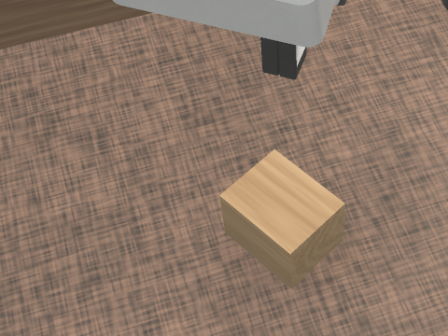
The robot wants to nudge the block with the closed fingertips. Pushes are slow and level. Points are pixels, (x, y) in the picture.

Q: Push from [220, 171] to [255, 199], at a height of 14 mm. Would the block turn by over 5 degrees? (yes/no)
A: no
